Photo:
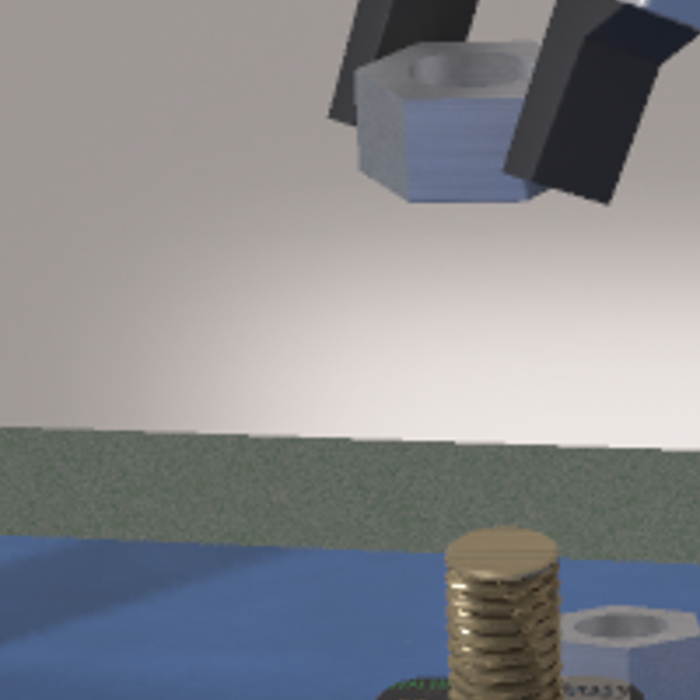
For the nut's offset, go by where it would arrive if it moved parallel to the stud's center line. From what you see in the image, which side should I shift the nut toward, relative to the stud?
The right
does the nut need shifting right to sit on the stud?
yes
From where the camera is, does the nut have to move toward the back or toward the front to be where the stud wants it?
back
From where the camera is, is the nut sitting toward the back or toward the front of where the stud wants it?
front
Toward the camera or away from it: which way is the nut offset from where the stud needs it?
Toward
